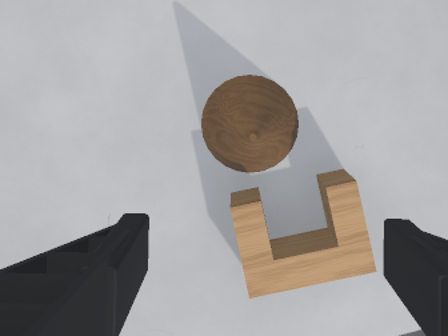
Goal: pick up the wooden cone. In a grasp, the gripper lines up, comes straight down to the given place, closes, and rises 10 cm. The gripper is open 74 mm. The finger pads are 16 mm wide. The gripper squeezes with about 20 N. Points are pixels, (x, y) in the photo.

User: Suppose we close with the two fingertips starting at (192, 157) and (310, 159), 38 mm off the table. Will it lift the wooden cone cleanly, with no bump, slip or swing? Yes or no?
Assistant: No
